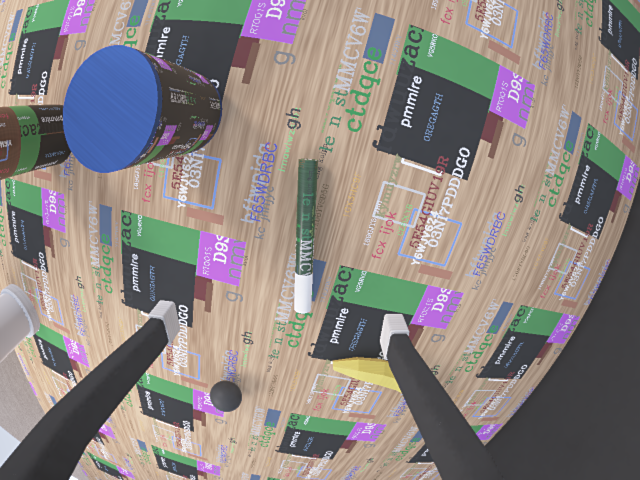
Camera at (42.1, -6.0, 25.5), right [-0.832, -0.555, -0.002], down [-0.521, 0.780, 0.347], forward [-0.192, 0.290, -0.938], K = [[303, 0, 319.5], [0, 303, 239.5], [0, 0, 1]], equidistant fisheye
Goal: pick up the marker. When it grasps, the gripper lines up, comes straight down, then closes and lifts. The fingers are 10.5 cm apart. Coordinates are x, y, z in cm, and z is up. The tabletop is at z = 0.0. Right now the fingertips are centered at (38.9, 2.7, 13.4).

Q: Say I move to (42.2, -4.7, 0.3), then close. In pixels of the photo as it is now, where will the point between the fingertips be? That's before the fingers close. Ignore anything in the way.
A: (310, 144)

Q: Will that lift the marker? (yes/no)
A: no
